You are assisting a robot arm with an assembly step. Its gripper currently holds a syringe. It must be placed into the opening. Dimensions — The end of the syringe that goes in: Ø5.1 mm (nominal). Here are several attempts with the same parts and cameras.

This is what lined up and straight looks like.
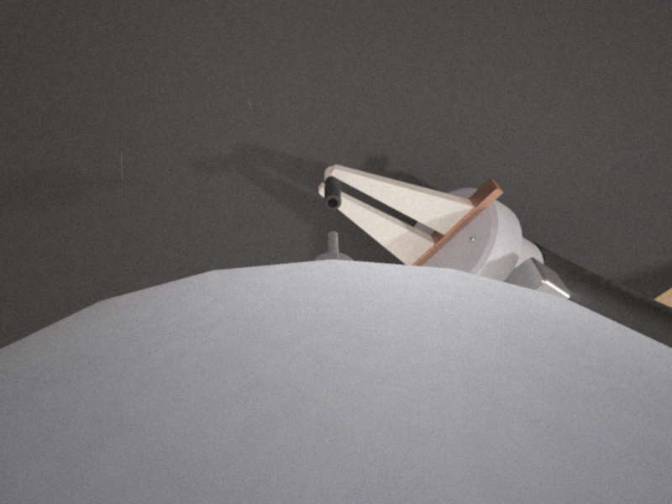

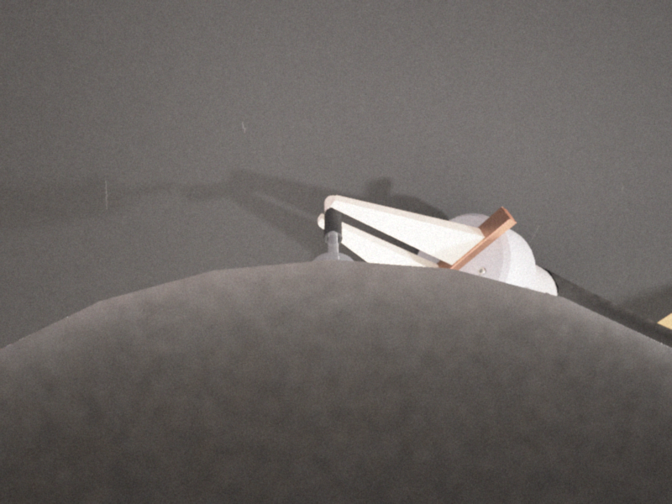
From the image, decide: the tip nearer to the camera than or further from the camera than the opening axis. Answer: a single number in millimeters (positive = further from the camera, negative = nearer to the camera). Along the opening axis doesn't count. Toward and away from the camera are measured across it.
-5.7
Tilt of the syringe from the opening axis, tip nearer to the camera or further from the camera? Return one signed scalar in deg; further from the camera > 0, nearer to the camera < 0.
0
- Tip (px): [332, 234]

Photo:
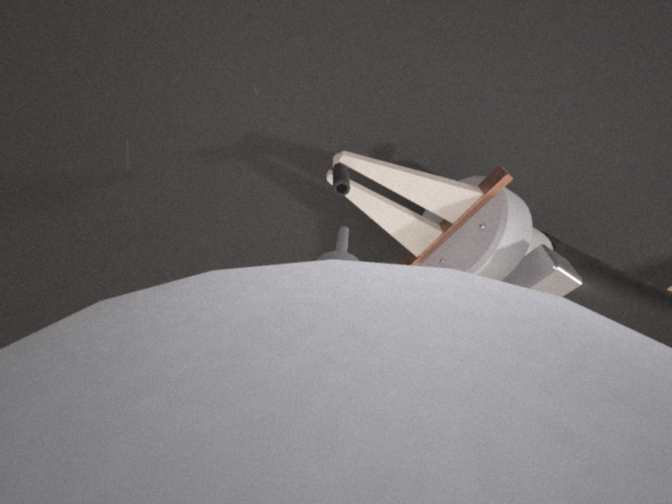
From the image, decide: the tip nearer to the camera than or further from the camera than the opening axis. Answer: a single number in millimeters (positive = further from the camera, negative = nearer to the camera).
3.6
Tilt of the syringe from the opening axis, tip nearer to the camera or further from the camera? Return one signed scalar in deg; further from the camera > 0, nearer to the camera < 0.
-4
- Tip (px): [344, 229]

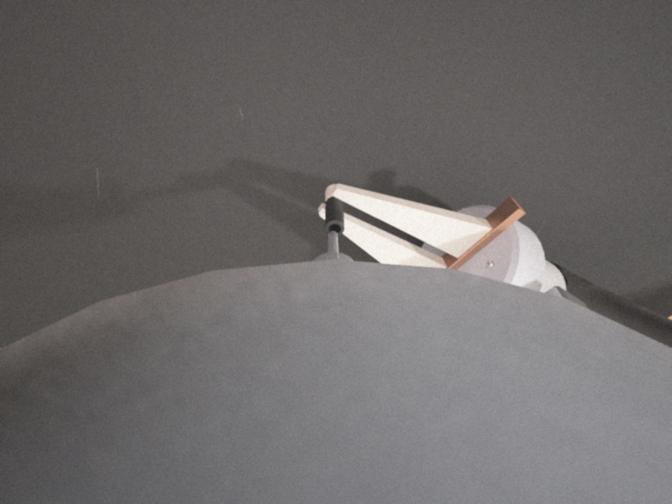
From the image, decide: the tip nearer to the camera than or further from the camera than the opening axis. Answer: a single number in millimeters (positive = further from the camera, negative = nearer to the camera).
2.7
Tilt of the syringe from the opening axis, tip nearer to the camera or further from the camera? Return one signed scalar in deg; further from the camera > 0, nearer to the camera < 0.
0
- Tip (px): [332, 234]

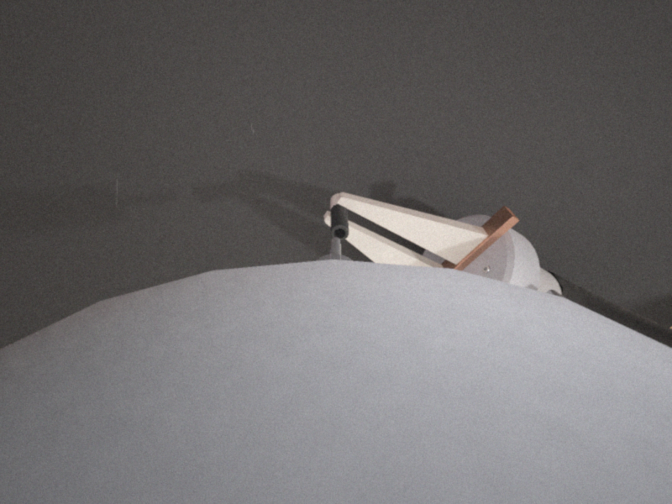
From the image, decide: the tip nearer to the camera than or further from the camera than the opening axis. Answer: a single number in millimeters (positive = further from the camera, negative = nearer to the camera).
-1.0
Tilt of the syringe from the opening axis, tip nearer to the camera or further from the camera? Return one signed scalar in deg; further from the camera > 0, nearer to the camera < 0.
2
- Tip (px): [335, 240]

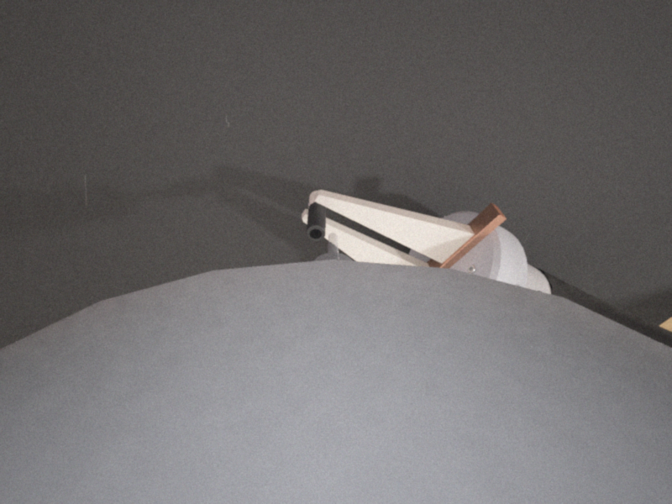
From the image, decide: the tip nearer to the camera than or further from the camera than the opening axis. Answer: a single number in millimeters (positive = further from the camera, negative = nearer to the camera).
0.2
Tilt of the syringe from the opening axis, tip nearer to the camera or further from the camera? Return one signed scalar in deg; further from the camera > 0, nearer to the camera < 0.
0
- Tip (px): [332, 236]

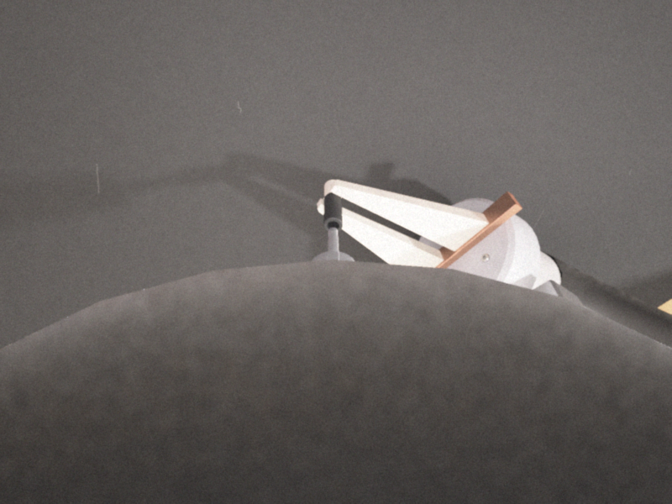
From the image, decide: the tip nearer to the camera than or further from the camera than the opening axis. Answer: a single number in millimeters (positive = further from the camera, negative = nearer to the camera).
0.0
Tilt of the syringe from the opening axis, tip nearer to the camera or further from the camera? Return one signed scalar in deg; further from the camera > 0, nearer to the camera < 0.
0
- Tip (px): [333, 230]
